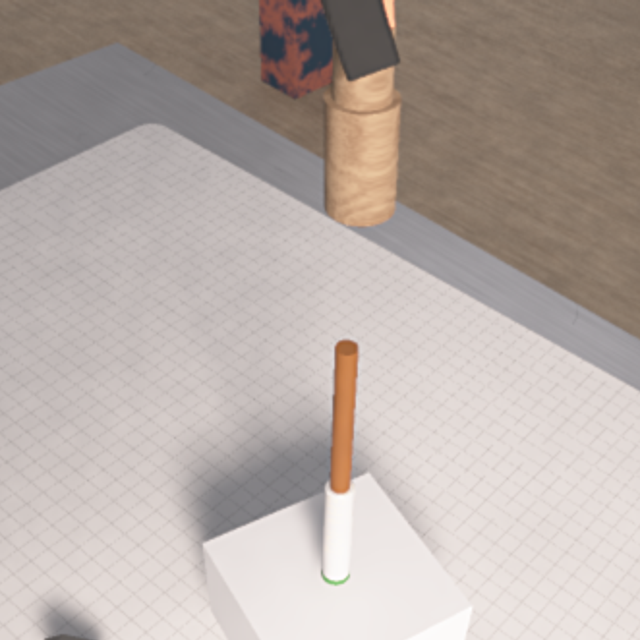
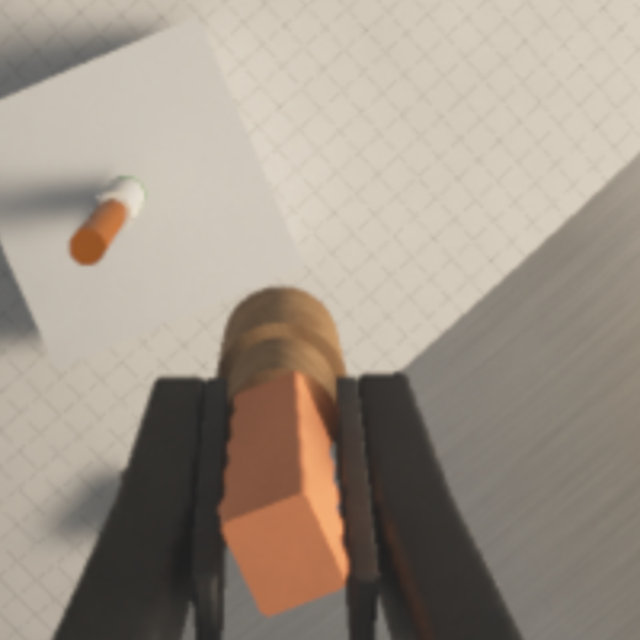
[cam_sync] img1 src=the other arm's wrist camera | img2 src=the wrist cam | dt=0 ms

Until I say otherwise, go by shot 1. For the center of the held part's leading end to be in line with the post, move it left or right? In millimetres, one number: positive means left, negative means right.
1.3
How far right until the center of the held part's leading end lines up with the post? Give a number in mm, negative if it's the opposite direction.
-1.3
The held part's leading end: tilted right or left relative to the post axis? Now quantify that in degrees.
1.5° right
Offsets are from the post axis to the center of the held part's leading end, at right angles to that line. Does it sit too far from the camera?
No.
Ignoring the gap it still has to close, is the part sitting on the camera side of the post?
Yes
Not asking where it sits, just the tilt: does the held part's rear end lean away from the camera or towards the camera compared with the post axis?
away
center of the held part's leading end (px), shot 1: (359, 208)
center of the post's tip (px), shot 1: (346, 347)
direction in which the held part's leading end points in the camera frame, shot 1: [-0.05, 0.71, 0.71]
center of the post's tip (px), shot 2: (86, 247)
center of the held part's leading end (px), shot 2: (280, 341)
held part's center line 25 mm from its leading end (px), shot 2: (281, 392)
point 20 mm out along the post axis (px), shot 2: (75, 263)
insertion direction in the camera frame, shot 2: [-0.06, -0.01, 1.00]
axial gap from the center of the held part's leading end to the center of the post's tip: 65.2 mm
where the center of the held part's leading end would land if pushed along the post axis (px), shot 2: (259, 268)
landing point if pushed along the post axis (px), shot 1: (347, 428)
